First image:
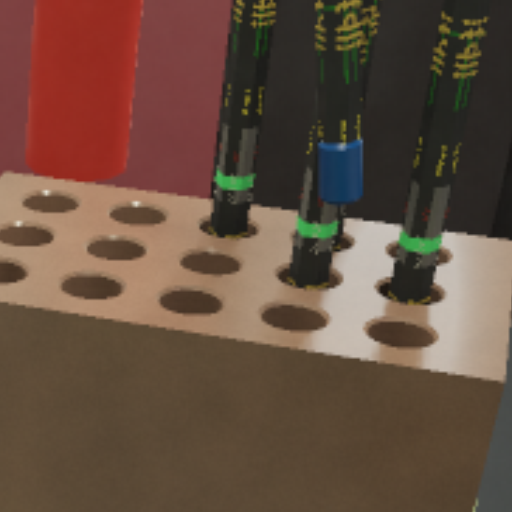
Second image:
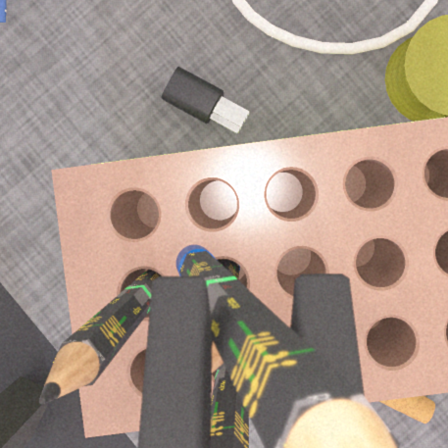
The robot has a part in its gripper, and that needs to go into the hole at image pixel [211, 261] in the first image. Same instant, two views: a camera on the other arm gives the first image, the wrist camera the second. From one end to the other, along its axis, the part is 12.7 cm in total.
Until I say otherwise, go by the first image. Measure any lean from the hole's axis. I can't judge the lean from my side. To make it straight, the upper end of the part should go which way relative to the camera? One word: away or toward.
toward
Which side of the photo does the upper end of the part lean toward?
The left.
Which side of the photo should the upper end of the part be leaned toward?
The right.
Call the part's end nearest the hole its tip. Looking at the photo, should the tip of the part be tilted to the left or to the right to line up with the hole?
To the left.
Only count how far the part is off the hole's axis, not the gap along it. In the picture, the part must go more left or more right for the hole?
More left
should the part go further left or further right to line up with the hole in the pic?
further left
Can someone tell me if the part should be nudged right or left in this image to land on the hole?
It should be nudged left.
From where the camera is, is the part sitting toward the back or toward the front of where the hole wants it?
front
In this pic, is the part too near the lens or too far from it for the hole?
Too near
